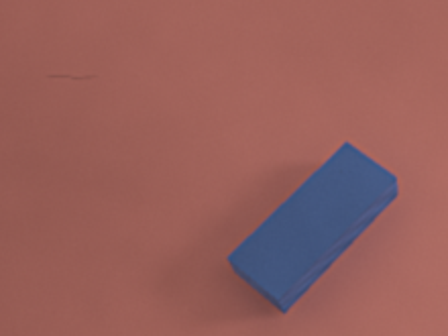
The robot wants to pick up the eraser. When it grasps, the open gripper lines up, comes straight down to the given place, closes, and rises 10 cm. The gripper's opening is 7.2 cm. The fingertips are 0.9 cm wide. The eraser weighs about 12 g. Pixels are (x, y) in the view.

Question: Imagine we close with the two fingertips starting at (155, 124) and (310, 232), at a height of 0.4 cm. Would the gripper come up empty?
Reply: Yes
